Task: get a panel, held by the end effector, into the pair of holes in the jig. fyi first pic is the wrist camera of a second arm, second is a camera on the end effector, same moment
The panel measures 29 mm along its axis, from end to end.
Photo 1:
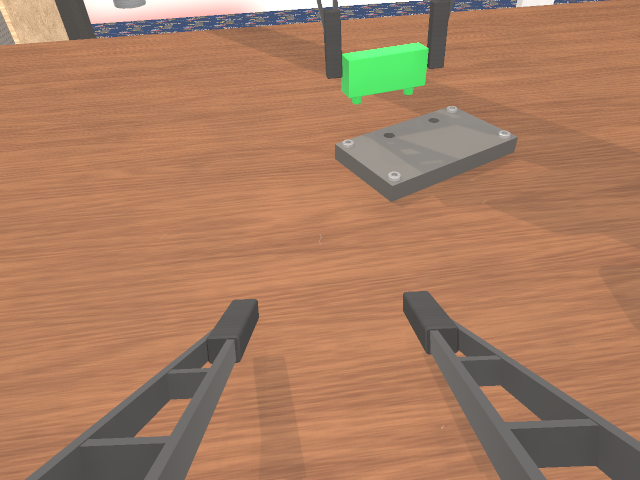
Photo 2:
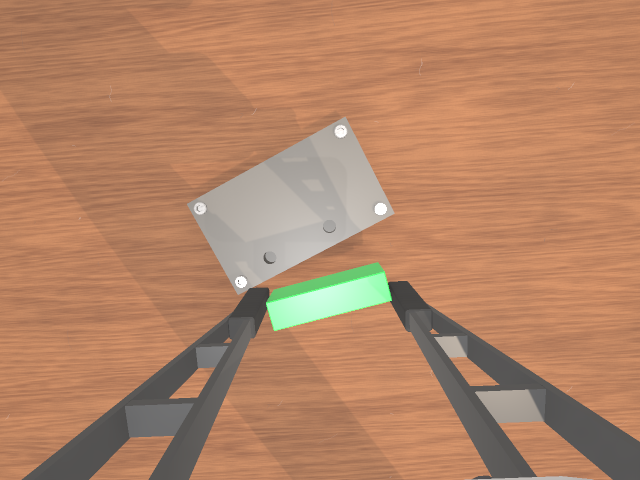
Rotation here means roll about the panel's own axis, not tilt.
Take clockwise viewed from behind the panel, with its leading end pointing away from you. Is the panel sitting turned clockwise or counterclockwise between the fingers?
counterclockwise

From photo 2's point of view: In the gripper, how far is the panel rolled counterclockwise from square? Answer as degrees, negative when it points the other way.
13

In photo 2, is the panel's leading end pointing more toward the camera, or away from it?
away
